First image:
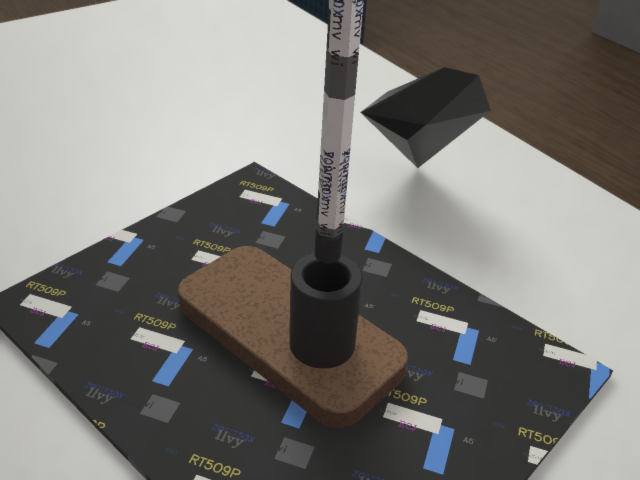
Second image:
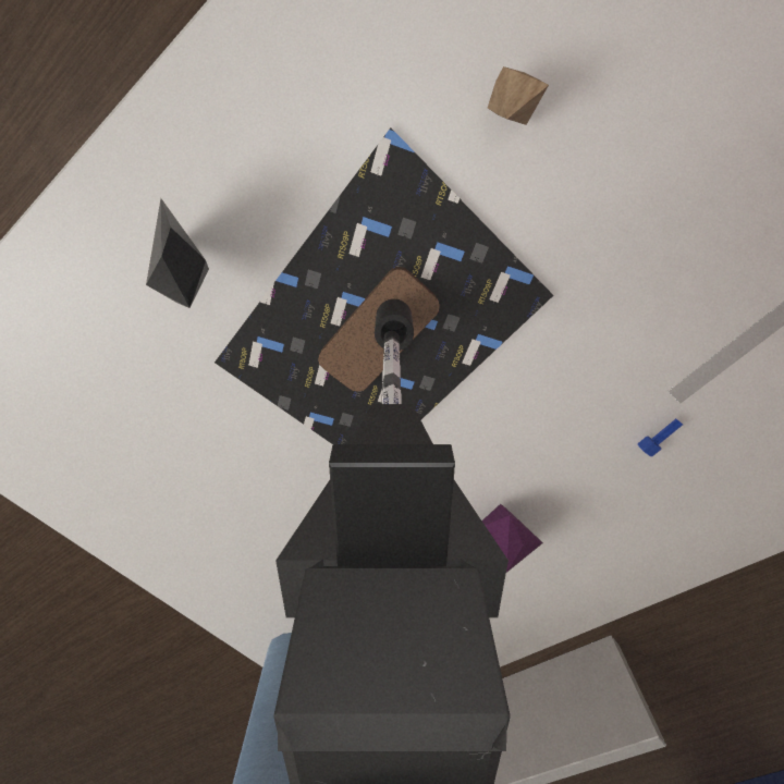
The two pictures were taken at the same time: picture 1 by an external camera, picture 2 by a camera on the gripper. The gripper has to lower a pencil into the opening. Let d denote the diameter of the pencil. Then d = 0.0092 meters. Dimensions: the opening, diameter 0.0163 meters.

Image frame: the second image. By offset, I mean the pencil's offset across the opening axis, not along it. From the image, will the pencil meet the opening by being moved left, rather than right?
No
